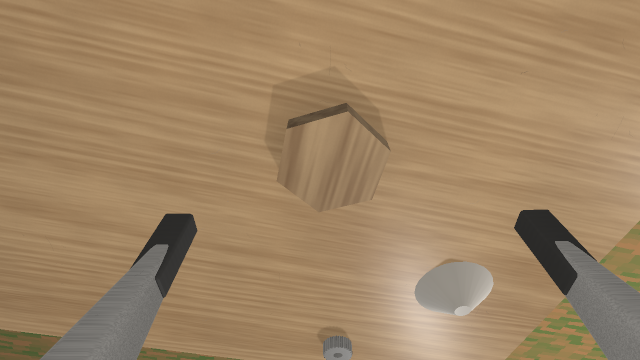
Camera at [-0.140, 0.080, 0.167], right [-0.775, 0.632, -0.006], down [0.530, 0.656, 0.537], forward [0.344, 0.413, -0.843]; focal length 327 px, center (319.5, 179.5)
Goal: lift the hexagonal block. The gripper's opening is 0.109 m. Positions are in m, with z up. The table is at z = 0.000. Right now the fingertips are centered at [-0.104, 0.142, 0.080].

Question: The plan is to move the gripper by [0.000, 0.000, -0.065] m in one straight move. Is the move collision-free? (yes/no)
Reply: yes

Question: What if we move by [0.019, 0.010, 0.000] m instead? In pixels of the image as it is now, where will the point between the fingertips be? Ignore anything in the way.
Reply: [328, 261]

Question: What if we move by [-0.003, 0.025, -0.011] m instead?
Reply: [395, 237]
